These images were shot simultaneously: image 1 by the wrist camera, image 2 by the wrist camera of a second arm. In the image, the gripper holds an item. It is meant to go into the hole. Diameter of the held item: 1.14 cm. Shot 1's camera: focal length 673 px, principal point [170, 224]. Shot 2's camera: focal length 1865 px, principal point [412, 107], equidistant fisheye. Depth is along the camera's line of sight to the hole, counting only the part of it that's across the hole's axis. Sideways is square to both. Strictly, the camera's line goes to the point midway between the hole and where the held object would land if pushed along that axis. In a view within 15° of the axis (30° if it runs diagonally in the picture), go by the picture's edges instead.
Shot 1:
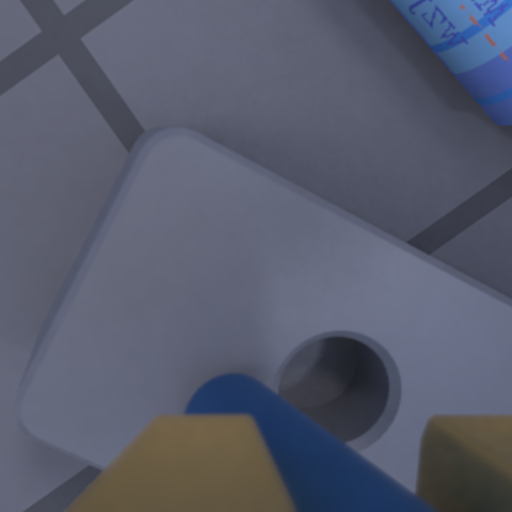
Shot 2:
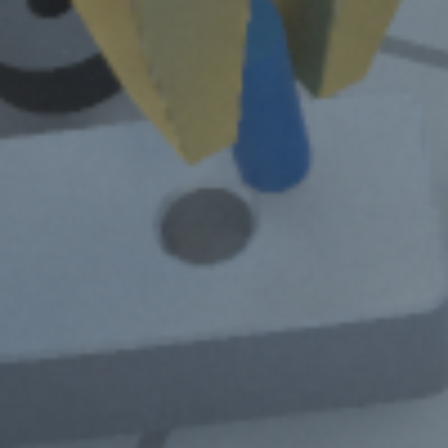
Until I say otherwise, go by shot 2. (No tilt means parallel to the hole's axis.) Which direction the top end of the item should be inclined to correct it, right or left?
It should be inclined to the right.
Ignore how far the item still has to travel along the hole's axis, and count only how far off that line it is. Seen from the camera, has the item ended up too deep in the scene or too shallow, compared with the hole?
Too deep
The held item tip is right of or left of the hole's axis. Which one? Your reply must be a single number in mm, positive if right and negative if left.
12
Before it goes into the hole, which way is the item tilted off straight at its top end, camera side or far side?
Camera side
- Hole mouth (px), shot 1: [336, 394]
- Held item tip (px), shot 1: [231, 423]
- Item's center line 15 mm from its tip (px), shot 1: [278, 472]
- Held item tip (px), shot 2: [273, 158]
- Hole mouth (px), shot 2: [206, 221]
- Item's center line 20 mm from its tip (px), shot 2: [256, 95]
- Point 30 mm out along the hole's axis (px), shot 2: [178, 95]
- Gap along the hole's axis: 3 mm
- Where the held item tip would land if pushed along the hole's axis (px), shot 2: [276, 171]
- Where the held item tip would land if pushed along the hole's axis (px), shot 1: [227, 411]
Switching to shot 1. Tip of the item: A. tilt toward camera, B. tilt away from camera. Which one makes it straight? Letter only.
A
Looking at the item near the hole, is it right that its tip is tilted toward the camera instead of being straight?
No
